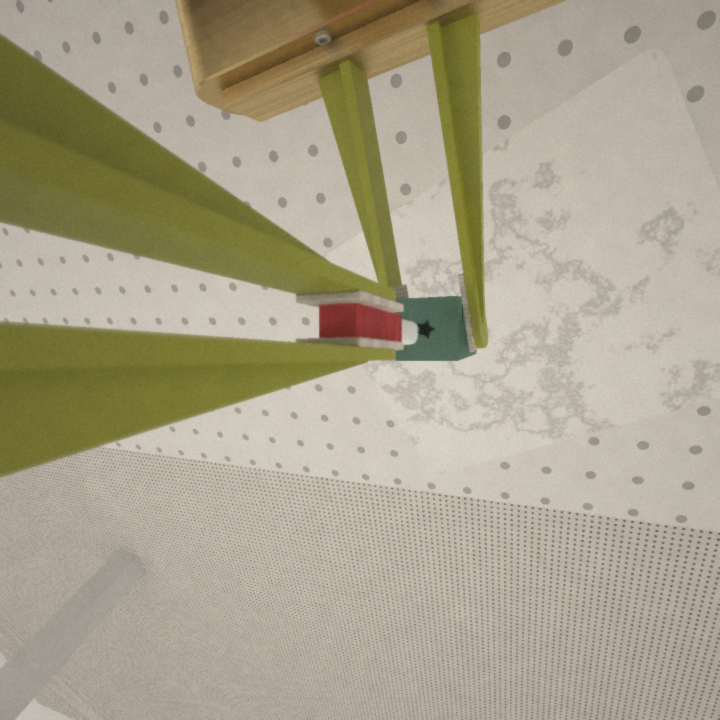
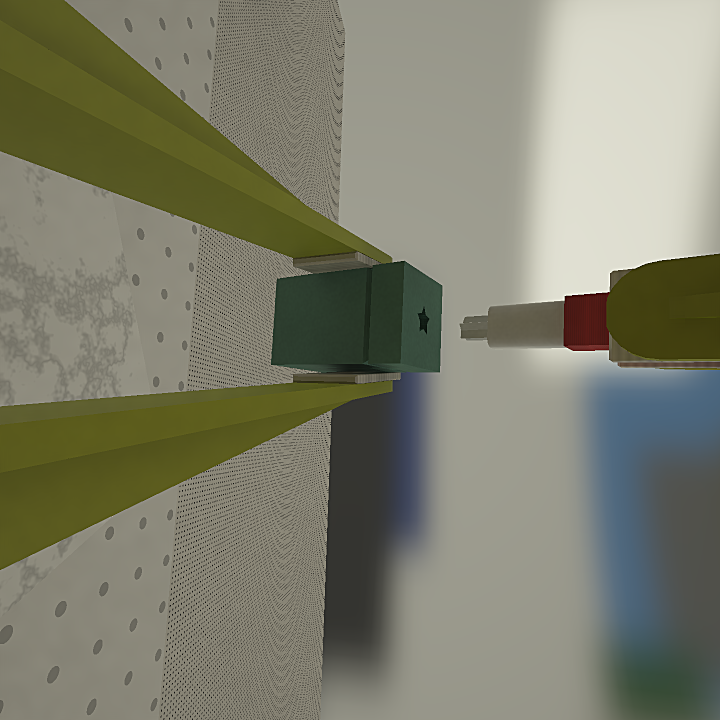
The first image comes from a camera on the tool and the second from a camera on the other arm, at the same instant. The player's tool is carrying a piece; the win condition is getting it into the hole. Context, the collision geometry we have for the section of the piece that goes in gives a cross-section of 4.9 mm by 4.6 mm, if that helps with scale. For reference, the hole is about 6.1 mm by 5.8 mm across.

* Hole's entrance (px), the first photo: (425, 329)
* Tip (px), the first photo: (410, 334)
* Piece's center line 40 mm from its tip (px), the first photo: (351, 323)
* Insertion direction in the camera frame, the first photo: [0.40, -0.08, 0.91]
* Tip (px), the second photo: (464, 329)
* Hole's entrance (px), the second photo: (423, 320)
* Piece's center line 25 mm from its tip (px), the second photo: (602, 322)
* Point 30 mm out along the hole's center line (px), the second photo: (582, 310)
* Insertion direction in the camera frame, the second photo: [-0.85, 0.01, 0.53]
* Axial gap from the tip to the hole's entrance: 8 mm
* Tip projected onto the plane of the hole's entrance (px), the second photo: (425, 331)
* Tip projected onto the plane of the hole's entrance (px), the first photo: (418, 333)

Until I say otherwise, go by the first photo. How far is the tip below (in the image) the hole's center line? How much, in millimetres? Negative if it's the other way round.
1

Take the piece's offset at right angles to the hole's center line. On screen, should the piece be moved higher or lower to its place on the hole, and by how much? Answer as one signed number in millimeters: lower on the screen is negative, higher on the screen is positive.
+1 mm

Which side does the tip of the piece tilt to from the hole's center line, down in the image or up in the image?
Down

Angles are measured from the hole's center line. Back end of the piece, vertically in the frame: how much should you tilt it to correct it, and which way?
5°, down

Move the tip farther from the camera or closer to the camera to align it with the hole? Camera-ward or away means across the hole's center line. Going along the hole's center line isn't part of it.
Closer

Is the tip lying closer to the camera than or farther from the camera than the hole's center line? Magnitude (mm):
Farther, 2 mm
